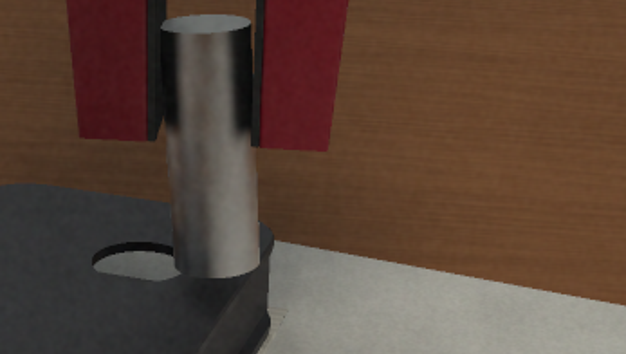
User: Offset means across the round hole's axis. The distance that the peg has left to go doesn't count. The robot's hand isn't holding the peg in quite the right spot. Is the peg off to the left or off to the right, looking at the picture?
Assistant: It's off to the right.
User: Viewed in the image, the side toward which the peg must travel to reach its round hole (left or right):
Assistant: Left
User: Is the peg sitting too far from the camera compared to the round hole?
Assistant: No
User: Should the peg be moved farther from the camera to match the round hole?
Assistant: Yes
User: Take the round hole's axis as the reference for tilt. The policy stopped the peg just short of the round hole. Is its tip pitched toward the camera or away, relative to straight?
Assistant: Its tip is pitched toward the camera.
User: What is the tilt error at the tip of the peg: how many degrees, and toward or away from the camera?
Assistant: 4° toward the camera
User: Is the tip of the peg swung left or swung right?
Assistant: It's swung right.
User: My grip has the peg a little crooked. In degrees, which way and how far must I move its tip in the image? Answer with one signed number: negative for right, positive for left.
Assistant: 4°
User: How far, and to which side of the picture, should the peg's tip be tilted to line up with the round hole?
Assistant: 4° to the left
